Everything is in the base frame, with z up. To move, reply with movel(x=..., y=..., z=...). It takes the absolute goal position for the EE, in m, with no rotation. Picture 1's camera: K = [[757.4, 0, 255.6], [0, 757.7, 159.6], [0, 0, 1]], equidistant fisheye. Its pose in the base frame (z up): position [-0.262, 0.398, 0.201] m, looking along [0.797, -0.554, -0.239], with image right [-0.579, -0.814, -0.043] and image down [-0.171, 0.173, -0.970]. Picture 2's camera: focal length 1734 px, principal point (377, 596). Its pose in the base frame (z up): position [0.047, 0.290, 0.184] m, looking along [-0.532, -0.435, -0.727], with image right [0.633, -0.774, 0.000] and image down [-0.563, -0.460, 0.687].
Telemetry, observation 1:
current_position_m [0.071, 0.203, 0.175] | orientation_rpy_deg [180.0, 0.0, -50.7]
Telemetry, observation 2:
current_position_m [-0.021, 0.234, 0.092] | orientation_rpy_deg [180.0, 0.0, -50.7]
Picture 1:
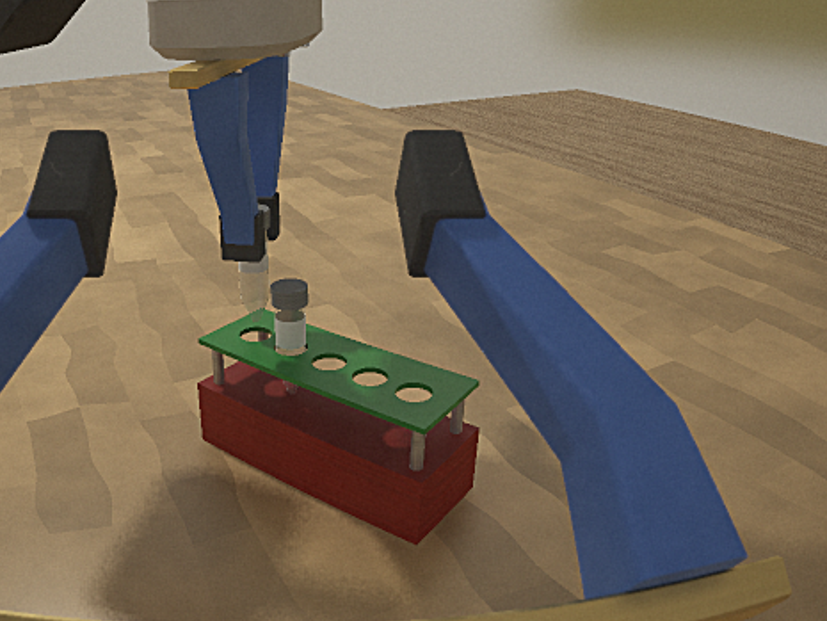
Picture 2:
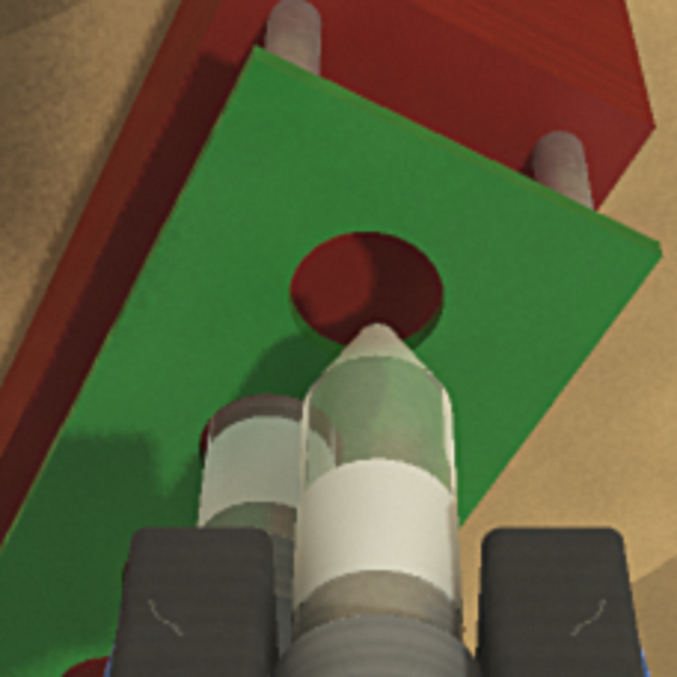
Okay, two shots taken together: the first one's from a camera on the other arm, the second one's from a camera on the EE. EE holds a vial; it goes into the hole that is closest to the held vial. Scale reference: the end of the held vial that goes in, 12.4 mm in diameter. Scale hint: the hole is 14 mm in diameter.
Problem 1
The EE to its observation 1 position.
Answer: movel(x=0.071, y=0.203, z=0.175)
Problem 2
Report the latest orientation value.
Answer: [180.0, 0.0, -50.7]
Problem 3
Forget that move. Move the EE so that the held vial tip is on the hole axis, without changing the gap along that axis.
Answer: movel(x=-0.022, y=0.235, z=0.092)
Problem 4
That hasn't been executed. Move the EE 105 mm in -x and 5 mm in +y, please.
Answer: movel(x=-0.126, y=0.239, z=0.092)
